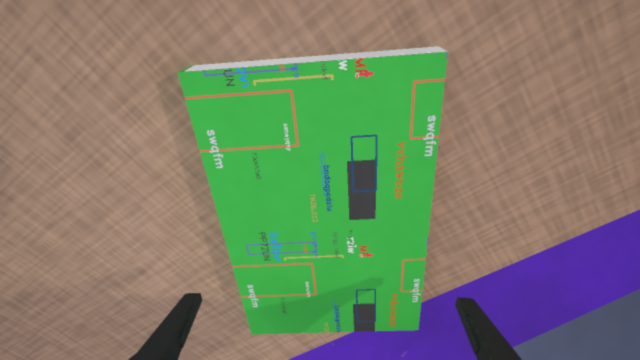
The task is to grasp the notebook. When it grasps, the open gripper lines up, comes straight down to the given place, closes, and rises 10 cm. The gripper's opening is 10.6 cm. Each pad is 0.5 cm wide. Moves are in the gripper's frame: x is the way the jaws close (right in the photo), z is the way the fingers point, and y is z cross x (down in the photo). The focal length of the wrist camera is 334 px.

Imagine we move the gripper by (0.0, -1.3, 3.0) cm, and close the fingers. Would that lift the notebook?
Yes.
